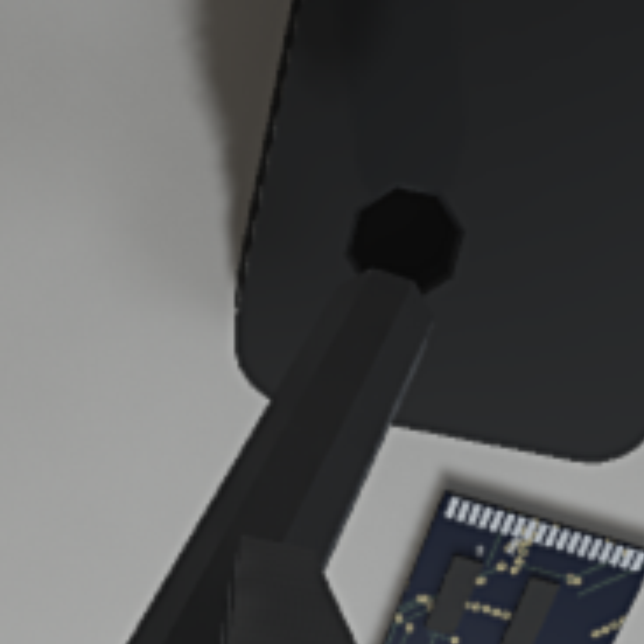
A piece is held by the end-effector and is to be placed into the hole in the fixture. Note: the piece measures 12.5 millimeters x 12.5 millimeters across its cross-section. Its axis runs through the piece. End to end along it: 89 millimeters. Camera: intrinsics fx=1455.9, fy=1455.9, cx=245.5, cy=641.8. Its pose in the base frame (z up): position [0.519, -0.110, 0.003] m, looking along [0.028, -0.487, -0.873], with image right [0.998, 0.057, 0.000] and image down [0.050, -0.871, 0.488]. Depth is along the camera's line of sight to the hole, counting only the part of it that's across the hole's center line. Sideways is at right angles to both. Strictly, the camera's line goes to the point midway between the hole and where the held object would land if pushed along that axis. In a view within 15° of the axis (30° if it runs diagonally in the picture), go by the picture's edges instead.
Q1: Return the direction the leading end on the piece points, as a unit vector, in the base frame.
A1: [0.29, 0.18, -0.94]
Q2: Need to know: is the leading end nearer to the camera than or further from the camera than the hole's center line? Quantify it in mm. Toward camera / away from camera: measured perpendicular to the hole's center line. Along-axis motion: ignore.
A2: further, 1.8 mm
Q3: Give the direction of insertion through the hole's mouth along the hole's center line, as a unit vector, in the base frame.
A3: [0.00, 0.00, -1.00]
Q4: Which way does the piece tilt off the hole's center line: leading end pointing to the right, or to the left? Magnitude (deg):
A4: right, 19.6°
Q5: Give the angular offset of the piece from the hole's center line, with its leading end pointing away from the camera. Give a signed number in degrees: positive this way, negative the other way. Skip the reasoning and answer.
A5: -3.1
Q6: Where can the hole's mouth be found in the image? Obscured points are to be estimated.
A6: (404, 243)
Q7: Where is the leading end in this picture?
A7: (381, 317)
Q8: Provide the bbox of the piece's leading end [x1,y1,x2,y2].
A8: [335, 272, 429, 361]
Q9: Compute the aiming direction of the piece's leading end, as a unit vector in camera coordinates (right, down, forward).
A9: [0.30, -0.60, 0.74]
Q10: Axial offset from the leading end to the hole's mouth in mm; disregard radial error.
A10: 21.9 mm
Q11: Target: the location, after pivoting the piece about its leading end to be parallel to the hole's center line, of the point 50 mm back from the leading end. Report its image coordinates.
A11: (425, 474)
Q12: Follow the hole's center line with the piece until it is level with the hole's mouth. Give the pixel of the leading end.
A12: (368, 270)
